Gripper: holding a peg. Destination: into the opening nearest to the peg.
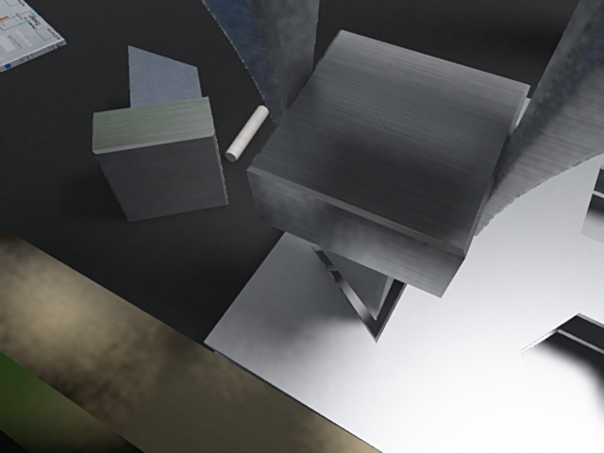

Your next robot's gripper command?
Swing the peg's top 7 degrees away from the camera, pivoting on its tip. Turn it 4 degrees clockwise, as seen from its top. Shift the peg 1.9 mm right and 1.2 mm toward the camera. Then guide it straight in.
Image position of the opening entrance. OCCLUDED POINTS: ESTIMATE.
(370, 276)
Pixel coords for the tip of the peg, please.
(368, 266)
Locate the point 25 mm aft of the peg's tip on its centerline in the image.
(373, 234)
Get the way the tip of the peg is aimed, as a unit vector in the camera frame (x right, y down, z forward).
[0.05, 0.48, 0.88]
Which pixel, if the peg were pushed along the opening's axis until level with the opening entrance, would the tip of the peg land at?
(366, 272)
